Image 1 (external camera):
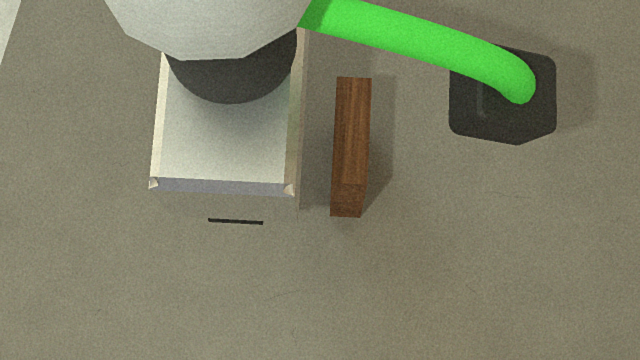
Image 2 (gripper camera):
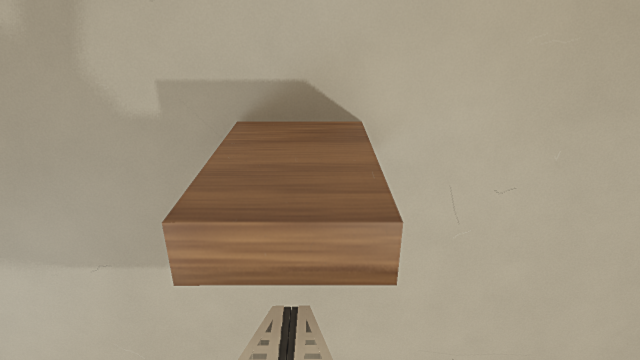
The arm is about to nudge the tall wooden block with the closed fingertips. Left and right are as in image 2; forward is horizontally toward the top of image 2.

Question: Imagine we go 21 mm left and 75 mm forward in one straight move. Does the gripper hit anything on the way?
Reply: Yes
